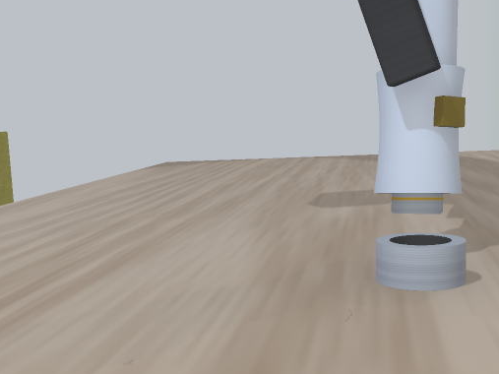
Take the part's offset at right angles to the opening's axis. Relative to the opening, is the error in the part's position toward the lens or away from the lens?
Away from the lens
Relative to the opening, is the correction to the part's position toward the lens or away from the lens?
Toward the lens
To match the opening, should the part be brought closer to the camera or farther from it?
Closer
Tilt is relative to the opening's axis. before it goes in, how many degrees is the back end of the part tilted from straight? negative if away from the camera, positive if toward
-7°
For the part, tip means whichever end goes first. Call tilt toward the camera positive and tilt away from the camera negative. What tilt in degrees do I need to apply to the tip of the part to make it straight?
-7°
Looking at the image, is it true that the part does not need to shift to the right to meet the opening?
No
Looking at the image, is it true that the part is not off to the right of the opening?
Yes
